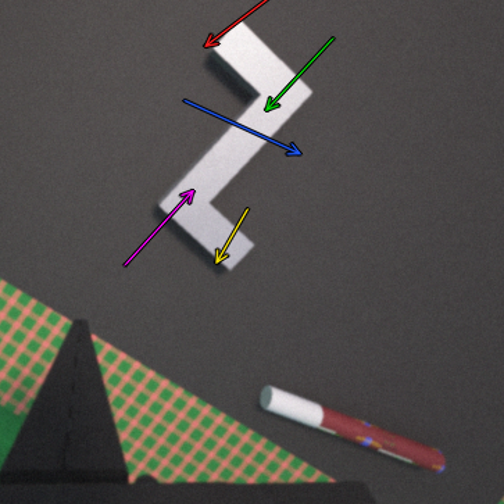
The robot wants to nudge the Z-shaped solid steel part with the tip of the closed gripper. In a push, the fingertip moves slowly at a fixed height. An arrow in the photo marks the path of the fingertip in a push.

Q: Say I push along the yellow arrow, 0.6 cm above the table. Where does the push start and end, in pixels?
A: From [247, 208] to [216, 262]

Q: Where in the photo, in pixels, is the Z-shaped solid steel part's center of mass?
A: [231, 149]

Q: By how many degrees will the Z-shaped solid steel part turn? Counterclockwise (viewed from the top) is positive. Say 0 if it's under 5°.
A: -12
